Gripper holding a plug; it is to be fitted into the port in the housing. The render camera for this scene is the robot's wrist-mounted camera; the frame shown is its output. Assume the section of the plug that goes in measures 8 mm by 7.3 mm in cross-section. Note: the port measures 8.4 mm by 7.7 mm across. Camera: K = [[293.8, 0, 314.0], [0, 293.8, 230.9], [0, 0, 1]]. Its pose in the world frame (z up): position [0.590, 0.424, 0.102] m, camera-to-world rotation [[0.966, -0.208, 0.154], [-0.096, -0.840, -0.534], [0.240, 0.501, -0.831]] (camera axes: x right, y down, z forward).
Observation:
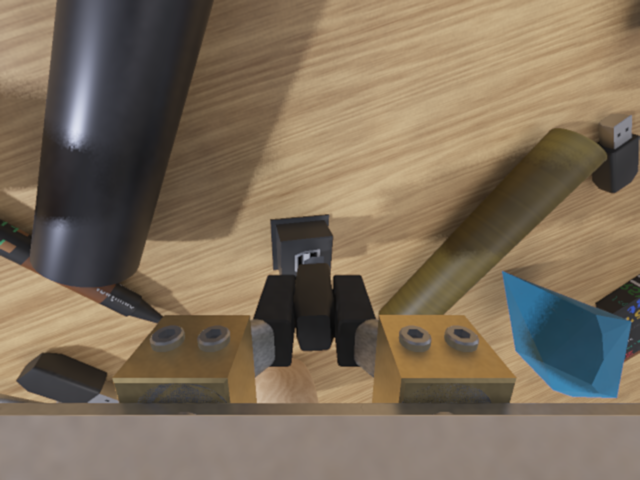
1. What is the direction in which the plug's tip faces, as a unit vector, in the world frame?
[0.21, -0.25, -0.95]
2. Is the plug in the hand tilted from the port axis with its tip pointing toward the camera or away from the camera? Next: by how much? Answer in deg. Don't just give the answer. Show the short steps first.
Tip at (314, 266)
30 mm back along its center line: (314, 313)
If it were straight, that would be at (339, 329)
The difference has a component of 20.1 px toward the camera
At about 2.37 px/mm, that's 20.1 / 2.37 = 8.5 mm
Its rear end leans asin(8.5 / 30) = 16° that way, so its tip points away from the camera
Answer: 16 deg away
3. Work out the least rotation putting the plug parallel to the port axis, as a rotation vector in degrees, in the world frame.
[14, 12, 0]
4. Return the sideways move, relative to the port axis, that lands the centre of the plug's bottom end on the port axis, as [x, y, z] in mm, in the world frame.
[-1.9, 0.0, 0.0]
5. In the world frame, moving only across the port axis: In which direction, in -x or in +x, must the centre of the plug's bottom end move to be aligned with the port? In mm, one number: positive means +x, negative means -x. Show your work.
Move right ≈ -1.9 mm, along [0.98, 0.19, 0.00]
Move away from the camera ≈ -0.4 mm, along [0.19, -0.98, 0.00]
x: -1.9 × 0.98 + -0.4 × 0.19 = -1.9 mm
Answer: -1.9
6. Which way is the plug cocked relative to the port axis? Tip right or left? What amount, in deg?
9 deg right
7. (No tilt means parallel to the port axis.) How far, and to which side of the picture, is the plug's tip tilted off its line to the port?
9° to the right
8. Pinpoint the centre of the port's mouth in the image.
(307, 262)
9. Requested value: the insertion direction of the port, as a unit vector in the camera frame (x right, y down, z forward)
[-0.24, -0.50, 0.83]
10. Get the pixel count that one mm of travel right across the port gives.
2.6
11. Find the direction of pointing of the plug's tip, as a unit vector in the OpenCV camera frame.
[0.00, -0.31, 0.95]
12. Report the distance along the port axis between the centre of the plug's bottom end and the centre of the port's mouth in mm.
3.6 mm
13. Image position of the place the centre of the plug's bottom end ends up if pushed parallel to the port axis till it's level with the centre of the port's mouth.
(312, 260)
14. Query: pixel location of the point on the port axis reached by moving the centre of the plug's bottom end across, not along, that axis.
(309, 267)
